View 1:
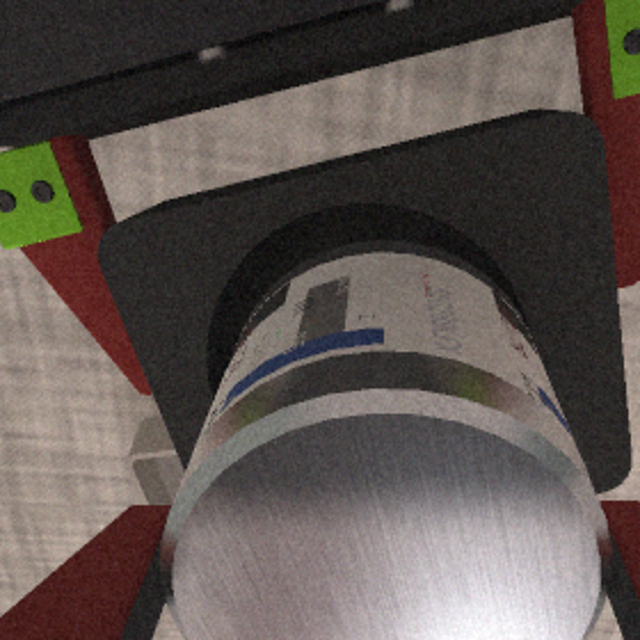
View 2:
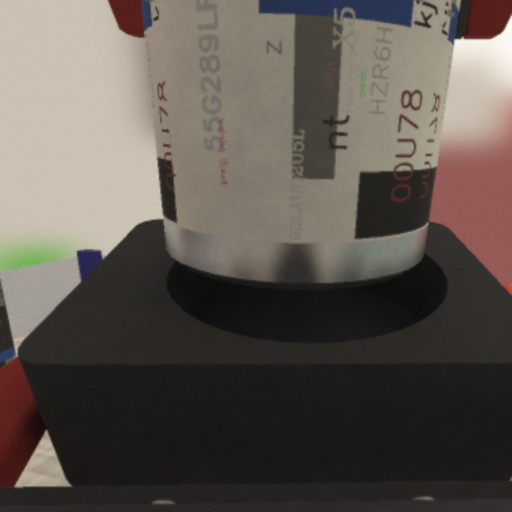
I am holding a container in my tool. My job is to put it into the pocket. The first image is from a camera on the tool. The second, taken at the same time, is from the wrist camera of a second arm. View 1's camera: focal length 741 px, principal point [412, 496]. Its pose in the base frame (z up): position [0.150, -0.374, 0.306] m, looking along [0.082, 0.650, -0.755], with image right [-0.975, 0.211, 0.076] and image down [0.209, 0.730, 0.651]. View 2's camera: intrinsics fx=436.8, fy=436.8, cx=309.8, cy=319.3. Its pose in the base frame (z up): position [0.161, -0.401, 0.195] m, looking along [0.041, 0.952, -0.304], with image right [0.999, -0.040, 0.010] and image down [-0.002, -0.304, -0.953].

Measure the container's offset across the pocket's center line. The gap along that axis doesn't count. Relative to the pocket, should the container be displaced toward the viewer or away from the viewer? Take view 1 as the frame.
Toward the viewer

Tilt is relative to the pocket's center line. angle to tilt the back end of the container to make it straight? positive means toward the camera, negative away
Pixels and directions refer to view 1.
+6°

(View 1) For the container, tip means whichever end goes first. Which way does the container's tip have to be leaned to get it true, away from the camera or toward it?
Away

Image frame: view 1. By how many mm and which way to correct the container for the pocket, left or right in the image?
3.3 mm left

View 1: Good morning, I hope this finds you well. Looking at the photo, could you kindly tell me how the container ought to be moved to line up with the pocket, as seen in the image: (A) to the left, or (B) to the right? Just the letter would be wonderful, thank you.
A
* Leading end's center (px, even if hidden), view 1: [386, 389]
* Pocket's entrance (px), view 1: [370, 375]
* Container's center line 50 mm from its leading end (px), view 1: [388, 544]
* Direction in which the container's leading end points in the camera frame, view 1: [-0.03, -0.57, 0.82]
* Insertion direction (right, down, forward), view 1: [-0.03, -0.48, 0.88]
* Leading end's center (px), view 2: [296, 250]
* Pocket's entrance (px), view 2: [307, 268]
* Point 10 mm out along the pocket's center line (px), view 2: [308, 228]
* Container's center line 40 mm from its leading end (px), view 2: [300, 60]
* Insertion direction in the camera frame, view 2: [-0.02, 0.86, 0.50]
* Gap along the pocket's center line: 0.0038 m
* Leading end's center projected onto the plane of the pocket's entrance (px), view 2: [296, 264]
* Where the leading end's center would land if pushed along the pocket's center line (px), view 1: [386, 383]

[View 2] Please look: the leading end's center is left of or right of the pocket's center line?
Left

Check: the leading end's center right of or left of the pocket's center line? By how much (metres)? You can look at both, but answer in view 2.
Left, 0.0029 m

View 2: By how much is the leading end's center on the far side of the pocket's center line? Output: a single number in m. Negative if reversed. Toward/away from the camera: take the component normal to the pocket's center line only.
0.0022

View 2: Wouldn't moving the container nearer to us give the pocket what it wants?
Yes
